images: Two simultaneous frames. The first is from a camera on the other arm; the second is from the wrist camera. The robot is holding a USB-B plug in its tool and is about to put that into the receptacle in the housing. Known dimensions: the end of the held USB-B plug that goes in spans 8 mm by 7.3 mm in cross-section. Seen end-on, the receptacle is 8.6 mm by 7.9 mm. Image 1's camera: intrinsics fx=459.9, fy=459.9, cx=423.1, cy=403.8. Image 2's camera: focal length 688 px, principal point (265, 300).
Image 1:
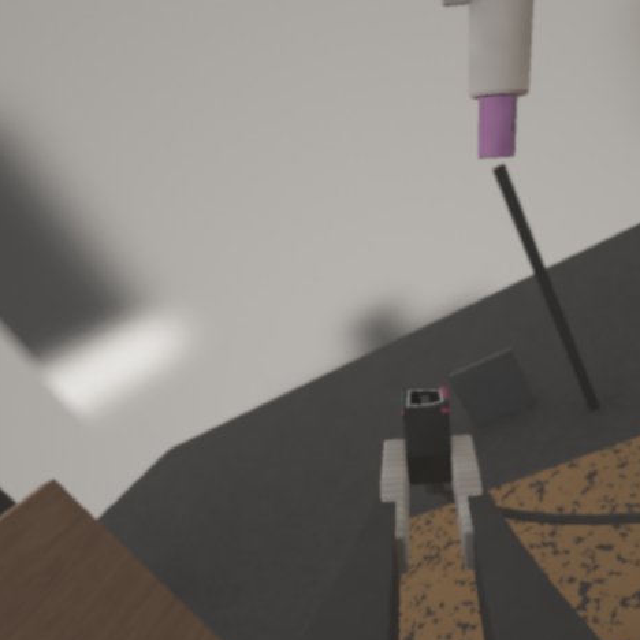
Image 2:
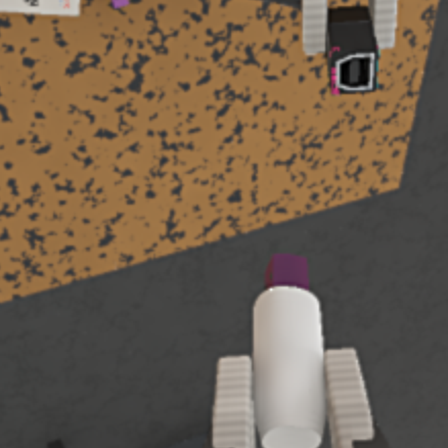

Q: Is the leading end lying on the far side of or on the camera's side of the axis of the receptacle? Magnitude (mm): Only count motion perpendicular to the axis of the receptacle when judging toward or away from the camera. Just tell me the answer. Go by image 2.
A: 9.9 mm to the far side
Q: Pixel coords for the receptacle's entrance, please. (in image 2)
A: (354, 72)
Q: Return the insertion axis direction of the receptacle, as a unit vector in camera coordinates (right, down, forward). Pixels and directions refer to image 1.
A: [0.06, 0.90, 0.43]
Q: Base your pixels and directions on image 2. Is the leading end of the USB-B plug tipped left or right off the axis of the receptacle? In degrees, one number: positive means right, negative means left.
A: 1
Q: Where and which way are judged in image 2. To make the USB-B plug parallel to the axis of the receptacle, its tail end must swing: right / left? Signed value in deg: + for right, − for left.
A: 1
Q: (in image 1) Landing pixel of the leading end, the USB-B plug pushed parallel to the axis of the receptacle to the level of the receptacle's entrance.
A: (496, 375)
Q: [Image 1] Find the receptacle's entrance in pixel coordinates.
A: (424, 397)
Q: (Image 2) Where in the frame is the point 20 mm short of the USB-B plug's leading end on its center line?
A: (287, 336)
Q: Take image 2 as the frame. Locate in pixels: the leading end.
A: (284, 266)
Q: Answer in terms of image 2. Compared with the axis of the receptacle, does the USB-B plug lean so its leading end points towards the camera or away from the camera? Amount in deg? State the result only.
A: 3° away
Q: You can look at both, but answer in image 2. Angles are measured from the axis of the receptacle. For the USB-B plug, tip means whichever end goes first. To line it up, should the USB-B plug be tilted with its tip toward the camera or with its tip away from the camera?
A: Tilt it 3° with its tip toward the camera.
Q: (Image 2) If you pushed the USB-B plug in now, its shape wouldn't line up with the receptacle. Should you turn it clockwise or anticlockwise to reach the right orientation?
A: Turn it anticlockwise.
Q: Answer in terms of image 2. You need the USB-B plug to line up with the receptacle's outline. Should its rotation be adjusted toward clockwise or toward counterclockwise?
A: It should be adjusted toward counterclockwise.
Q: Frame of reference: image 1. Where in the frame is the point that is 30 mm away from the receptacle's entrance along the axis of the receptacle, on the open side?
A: (417, 281)
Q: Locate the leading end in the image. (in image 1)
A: (497, 157)
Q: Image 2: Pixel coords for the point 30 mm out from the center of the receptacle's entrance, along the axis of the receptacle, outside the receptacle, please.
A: (369, 144)
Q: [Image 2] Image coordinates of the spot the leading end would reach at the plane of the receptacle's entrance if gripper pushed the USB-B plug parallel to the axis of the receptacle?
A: (275, 118)
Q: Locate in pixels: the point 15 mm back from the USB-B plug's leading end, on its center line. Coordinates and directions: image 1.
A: (499, 80)
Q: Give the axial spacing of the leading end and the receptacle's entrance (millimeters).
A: 55.0
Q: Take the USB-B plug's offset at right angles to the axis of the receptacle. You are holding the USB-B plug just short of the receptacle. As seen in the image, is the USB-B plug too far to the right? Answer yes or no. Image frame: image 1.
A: Yes
